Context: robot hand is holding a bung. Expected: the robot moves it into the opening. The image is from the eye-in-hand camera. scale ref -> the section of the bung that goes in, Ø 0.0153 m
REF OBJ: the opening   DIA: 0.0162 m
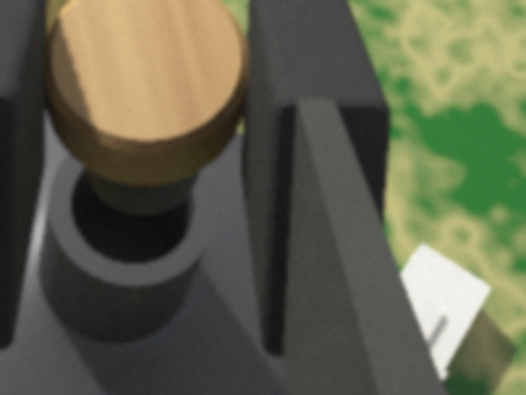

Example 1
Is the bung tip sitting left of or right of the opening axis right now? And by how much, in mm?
left, 0.1 mm
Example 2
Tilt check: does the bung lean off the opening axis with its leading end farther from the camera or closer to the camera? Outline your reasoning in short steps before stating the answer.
If it were straight, the bung would be seen about 24° from end-on
It's seen about 26° from end-on
Its top leans 26 - 24 = 2° farther from the camera, so its leading end points closer to the camera
Answer: closer
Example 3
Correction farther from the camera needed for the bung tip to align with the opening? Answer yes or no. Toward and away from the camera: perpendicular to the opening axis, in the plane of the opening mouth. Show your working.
Leading end at (143, 162), opening at (132, 205)
Gap along the axis ≈ 25.7 mm
Pushed straight in, it lands at (121, 240)
Its miss has a component of 36.9 px closer to the camera
Scale that way ≈ 7.29 px/mm
Offset = 36.9 / 7.29 = 5.1 mm
Answer: yes
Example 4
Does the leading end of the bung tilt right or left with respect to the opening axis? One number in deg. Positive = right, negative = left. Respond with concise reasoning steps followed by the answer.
Leading end at (143, 162)
20 mm back along its center line: (145, 78)
If it were straight, that would be at (163, 89)
The difference has a component of 20.2 px left
At about 9.51 px/mm, that's 20.2 / 9.51 = 2.1 mm
Its top leans asin(2.1 / 20) = 6° that way, so its leading end points right
Answer: 6
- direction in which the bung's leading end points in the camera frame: [-0.05, 0.52, 0.85]
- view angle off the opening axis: 22°
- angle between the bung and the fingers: 47°
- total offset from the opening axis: 5.1 mm
